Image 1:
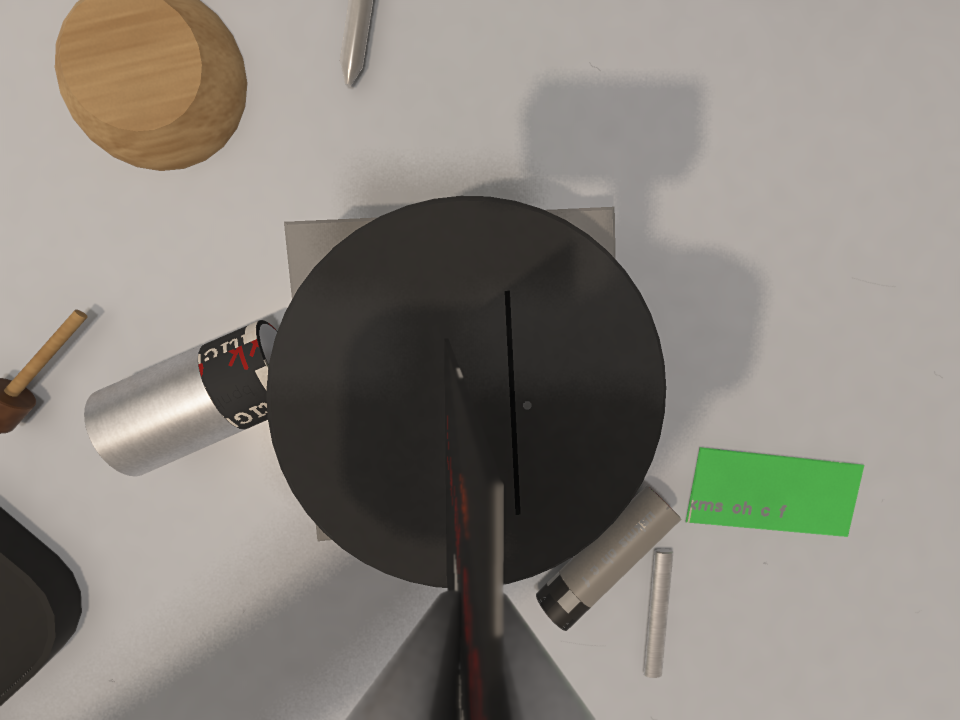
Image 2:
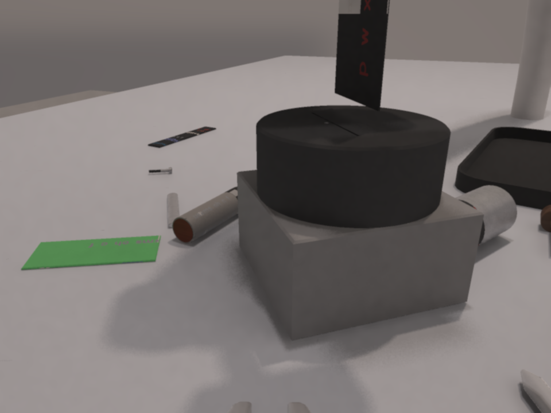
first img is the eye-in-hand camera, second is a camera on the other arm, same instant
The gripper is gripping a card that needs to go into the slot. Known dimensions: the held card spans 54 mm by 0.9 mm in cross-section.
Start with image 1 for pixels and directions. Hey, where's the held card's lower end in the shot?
[447, 459]
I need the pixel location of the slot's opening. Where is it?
[512, 406]
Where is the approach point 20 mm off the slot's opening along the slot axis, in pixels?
[528, 428]
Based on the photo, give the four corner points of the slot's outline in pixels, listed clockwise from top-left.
[504, 295], [510, 295], [520, 510], [515, 510]
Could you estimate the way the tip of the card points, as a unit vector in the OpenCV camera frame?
[-0.09, -0.14, 0.99]
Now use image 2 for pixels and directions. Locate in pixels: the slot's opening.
[332, 123]
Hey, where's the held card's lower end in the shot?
[354, 101]
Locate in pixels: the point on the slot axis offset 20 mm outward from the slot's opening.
[334, 81]
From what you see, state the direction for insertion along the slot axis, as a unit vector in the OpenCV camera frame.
[0.00, 0.92, 0.39]
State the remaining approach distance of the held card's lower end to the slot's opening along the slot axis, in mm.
8.3 mm
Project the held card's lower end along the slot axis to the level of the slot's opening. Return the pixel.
[353, 117]
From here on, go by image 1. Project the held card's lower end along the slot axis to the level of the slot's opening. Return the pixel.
[446, 448]
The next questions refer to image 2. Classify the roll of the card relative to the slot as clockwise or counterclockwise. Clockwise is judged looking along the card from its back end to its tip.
Clockwise
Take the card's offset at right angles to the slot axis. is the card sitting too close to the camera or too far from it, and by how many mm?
too far from the camera, 15.5 mm
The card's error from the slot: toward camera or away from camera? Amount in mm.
Away from camera, 15.5 mm.
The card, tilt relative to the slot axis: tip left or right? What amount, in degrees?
0°
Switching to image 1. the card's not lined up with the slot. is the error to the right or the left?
to the left
